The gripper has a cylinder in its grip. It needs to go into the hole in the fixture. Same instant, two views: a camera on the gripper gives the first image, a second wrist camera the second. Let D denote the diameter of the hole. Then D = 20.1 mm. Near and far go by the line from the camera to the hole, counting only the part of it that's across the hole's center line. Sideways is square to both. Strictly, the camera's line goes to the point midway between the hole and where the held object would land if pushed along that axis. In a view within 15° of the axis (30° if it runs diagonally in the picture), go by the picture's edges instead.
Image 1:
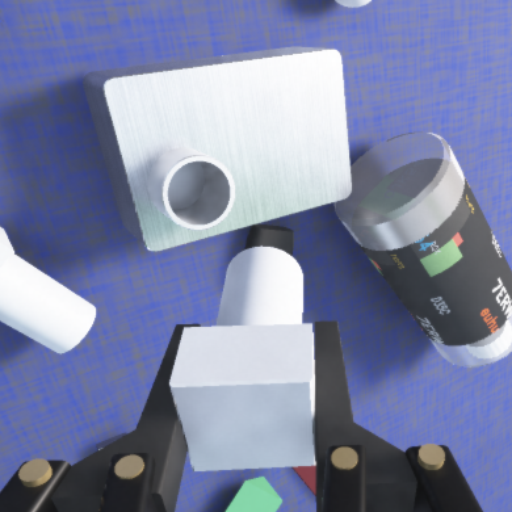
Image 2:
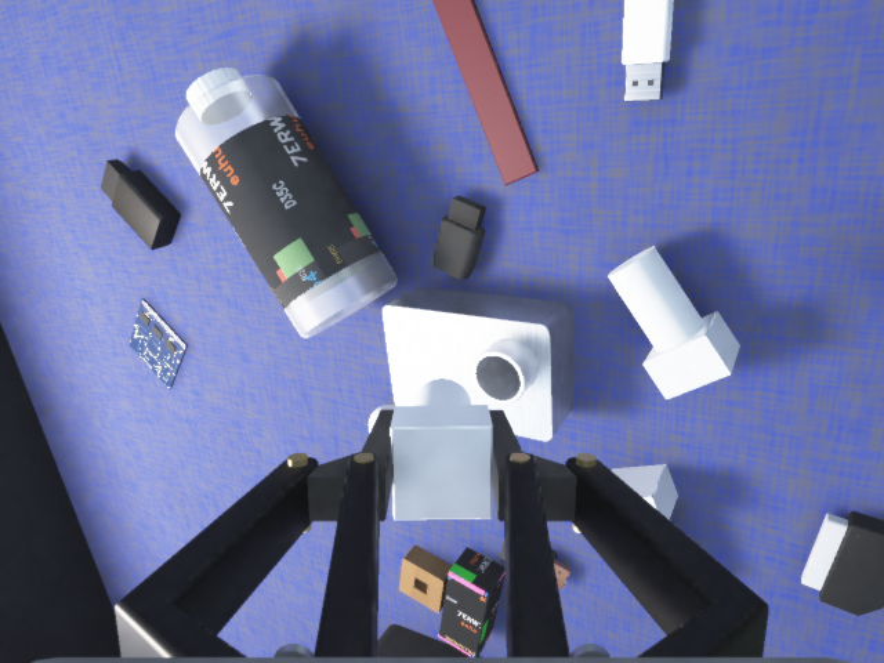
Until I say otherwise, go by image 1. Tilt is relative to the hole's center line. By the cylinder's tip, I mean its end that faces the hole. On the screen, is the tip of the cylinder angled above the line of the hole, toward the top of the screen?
Yes
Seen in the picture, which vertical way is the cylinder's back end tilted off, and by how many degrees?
Down, 12°
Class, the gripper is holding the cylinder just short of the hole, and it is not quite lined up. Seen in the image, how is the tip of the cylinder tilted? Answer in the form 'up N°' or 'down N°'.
up 12°
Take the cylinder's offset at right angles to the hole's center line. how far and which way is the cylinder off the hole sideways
1.7 mm left
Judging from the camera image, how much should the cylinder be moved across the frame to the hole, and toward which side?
1.7 mm toward the right
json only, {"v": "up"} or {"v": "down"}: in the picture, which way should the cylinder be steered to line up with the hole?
{"v": "up"}
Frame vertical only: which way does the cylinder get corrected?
Toward the top
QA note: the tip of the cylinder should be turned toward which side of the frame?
Left
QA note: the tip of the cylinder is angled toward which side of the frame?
Right
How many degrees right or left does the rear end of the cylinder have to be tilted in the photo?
30° right.
